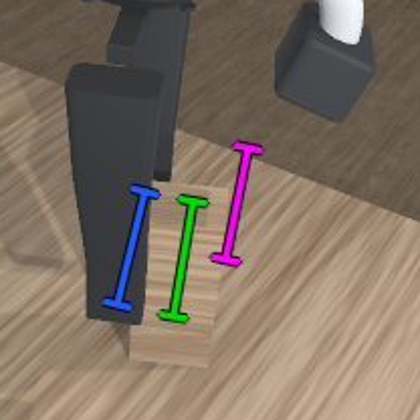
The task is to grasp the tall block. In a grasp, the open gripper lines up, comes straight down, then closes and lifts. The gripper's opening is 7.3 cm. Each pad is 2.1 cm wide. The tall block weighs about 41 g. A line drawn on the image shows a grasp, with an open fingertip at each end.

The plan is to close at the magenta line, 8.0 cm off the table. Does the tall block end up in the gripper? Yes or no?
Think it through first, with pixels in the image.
Open fingertips: (225, 259) and (248, 147)
Way in: clear.
Between the pads: nothing. They close 0.4 cm short of it.
Answer: No
